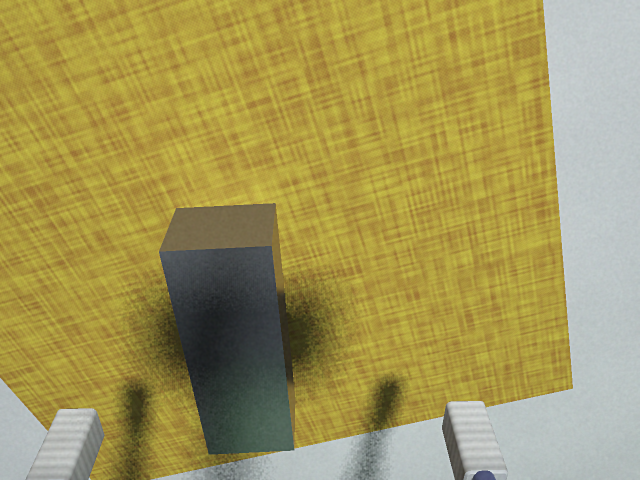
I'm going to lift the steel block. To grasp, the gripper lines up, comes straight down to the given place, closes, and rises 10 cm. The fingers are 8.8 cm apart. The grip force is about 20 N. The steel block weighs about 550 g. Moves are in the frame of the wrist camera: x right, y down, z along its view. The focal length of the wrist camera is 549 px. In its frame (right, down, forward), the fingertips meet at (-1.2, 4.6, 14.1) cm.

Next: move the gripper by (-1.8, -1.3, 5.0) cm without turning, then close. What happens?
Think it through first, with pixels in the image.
Open fingertips: (106, 338) and (359, 334)
Their height above the table: 0.9 cm
Way in: clear.
The fingers overlap it by 1.5 cm from their tips.
Width at the pads: 3.1 cm
Once gripped, the pads press on it head-on.
Weight: about 550 g
Center of mass: (239, 338), 0.2 cm horizontally from the middle of where it's gripped
The pads can hold that.
Answer: It's held firmly, and lifts cleanly.

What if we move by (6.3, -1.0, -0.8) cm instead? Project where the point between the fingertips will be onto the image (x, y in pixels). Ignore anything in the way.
(530, 390)

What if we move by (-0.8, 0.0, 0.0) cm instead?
(241, 418)

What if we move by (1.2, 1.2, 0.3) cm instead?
(321, 459)
